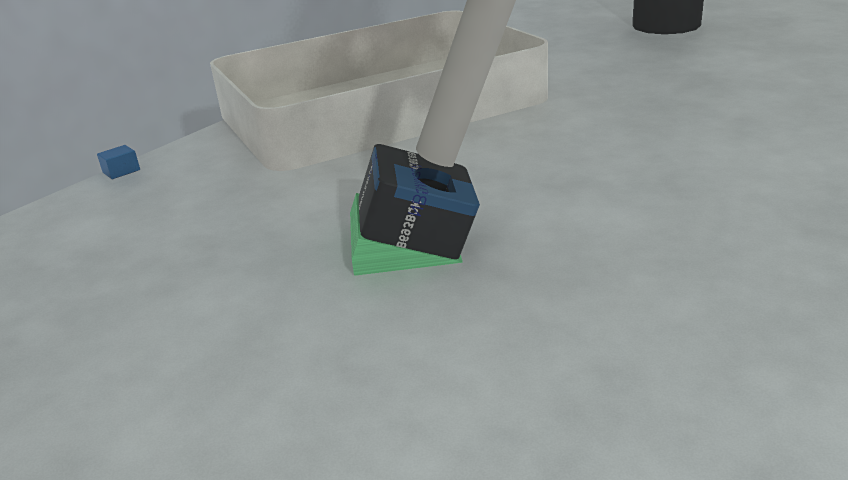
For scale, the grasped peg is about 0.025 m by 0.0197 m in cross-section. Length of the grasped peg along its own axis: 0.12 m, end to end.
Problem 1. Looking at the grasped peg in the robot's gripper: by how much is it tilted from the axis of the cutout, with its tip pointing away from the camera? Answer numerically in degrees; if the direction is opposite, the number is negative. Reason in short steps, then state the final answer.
If it were straight, the grasped peg would be seen about 70° from end-on
It's seen about 67° from end-on
Its tail end leans 70 - 67 = 3° closer to the camera, so its tip points farther from the camera
=> 3
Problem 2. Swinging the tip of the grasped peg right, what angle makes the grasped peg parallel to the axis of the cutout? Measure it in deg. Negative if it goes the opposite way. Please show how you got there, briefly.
Tip at (437, 154)
50 mm back along its center line: (469, 69)
If it were straight, that would be at (468, 67)
The difference has a component of 1.3 px right
At about 1.97 px/mm, that's 1.3 / 1.97 = 0.7 mm
Its tail end leans asin(0.7 / 50) = 1° that way, so its tip points left
=> 1
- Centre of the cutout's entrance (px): (438, 179)
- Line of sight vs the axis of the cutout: 69°
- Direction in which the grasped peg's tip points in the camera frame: [-0.31, 0.81, 0.49]
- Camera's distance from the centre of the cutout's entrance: 42.0 cm
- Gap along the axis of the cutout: 14.0 mm
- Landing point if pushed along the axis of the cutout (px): (429, 177)
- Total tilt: 4°
